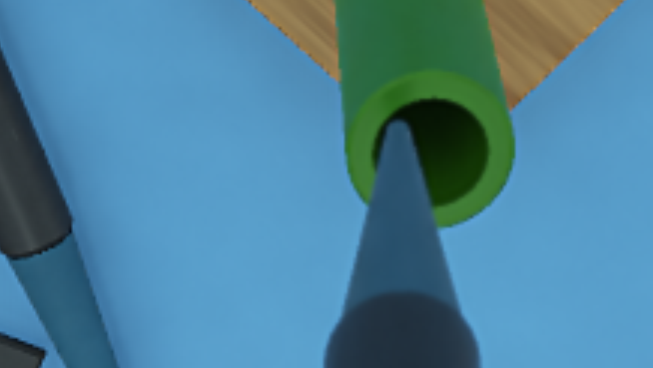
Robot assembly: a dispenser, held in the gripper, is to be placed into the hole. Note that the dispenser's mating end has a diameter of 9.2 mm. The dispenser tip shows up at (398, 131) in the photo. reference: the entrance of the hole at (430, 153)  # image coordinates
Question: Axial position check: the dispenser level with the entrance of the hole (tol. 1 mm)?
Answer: yes
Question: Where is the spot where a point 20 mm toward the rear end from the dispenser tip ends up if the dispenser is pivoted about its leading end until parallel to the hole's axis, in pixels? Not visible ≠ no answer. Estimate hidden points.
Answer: (409, 226)
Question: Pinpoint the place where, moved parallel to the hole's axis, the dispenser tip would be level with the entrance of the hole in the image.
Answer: (397, 130)
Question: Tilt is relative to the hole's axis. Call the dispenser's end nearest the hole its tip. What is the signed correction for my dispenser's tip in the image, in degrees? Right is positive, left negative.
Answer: -1.8°
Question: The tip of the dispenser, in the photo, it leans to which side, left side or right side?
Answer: right
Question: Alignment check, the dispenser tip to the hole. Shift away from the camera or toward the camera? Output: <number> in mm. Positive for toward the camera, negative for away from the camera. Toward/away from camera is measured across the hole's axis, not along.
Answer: -2.5
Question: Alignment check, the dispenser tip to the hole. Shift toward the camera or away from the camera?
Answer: away
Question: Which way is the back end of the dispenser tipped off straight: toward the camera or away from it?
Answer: The back end is tipped toward the camera.
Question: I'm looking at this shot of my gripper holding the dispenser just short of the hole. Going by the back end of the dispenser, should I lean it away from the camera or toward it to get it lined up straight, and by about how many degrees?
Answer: Away from the camera, 3.7°
